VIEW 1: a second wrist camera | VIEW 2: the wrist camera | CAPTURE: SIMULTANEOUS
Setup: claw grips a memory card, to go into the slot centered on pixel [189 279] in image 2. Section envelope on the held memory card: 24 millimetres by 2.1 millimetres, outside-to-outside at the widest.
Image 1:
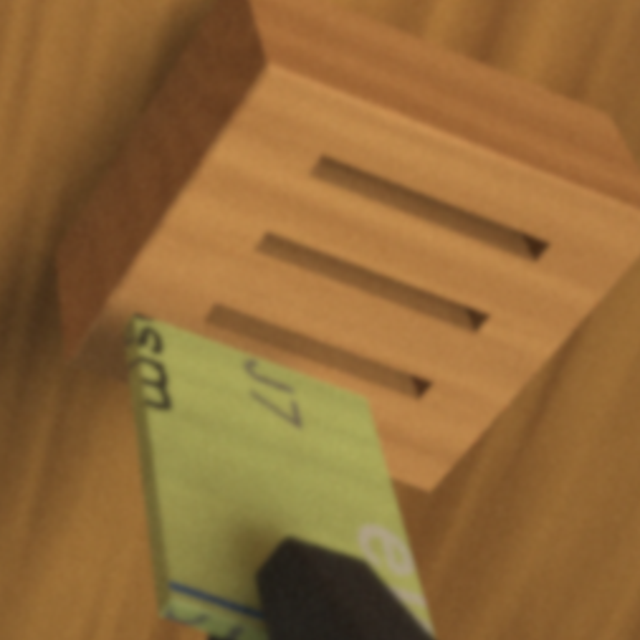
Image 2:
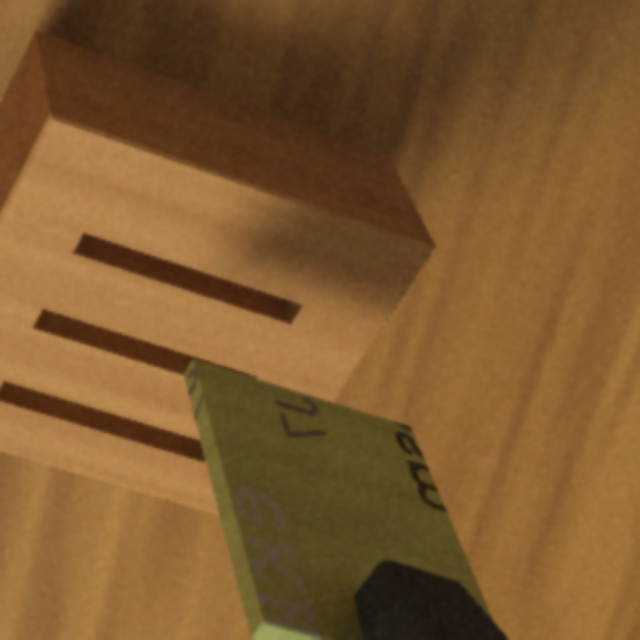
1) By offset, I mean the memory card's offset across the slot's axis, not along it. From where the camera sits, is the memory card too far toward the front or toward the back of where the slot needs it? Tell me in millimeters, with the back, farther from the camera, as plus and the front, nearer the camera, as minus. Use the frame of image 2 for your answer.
+10.1 mm

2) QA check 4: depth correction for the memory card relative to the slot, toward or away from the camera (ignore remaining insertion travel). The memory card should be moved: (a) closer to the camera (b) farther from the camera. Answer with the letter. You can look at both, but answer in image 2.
a

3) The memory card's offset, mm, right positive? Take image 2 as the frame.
6.7 mm
